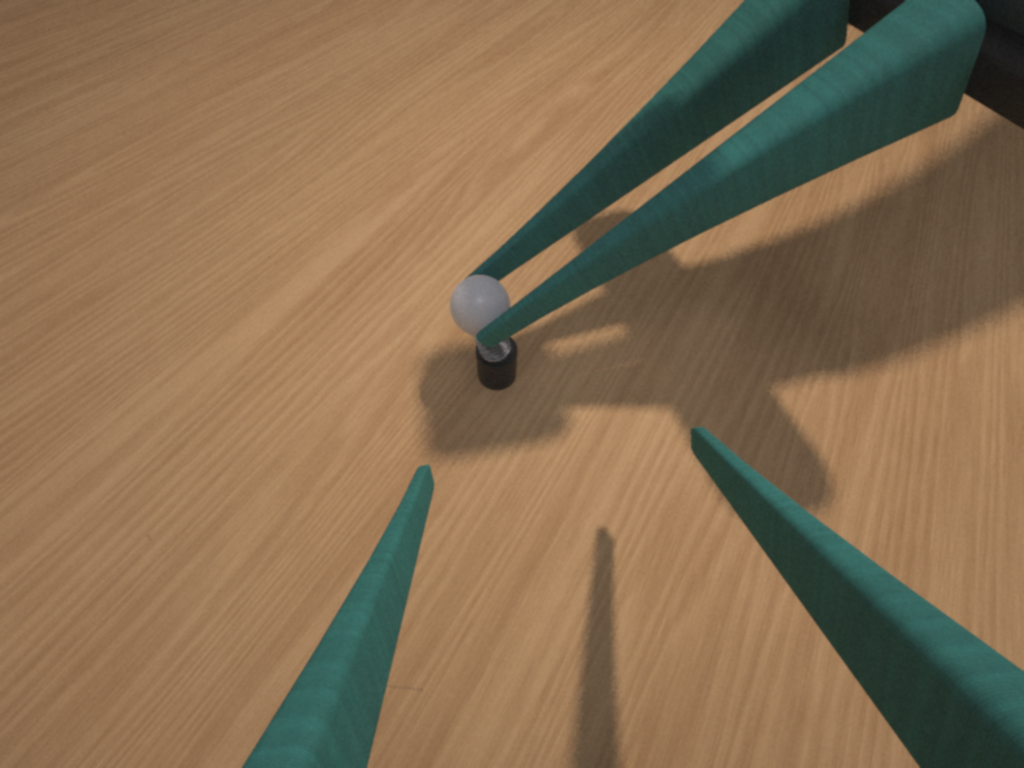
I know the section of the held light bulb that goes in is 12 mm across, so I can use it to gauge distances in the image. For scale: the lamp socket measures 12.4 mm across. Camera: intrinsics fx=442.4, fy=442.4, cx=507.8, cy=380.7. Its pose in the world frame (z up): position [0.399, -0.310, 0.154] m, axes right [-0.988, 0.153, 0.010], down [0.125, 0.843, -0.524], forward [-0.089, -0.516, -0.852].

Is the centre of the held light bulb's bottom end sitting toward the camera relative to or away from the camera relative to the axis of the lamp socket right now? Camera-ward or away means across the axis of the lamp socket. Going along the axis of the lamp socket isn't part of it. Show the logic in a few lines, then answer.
Lower end at (495, 349), lamp socket at (496, 349)
Gap along the axis ≈ 2.9 mm
Pushed straight in, it lands at (495, 353)
Its miss has a component of 4.3 px toward the camera
Scale that way ≈ 2.15 px/mm
Offset = 4.3 / 2.15 = 2.0 mm
=> toward
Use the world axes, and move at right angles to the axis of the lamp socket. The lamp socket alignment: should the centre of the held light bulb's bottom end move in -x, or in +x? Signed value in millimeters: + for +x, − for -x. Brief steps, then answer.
Move right ≈ 0.4 mm, along [-0.99, 0.12, 0.00]
Move away from the camera ≈ 2.0 mm, along [-0.12, -0.99, 0.00]
x: 0.4 × -0.99 + 2.0 × -0.12 = -0.6 mm
=> -0.6
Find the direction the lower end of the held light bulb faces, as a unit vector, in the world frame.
[-0.19, 0.02, -0.98]
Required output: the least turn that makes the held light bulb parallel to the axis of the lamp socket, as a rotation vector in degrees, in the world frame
[-1, -11, 0]
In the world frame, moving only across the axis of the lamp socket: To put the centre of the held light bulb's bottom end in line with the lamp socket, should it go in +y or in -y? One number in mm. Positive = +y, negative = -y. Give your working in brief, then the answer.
Move right ≈ 0.4 mm, along [-0.99, 0.12, 0.00]
Move away from the camera ≈ 2.0 mm, along [-0.12, -0.99, 0.00]
y: 0.4 × 0.12 + 2.0 × -0.99 = -1.9 mm
=> -1.9
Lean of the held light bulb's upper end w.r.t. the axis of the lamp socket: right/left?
left
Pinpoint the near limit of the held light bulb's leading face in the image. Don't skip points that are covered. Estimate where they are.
(495, 361)
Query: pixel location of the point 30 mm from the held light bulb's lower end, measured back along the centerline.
(476, 295)
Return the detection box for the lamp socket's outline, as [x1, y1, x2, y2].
[480, 336, 512, 362]
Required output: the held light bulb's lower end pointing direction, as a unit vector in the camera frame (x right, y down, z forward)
[0.18, 0.50, 0.84]
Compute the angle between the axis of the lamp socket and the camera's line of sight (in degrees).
36°
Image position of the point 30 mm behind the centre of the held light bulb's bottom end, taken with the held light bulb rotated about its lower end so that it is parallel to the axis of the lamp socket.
(494, 293)
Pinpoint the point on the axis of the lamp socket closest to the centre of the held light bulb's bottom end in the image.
(496, 344)
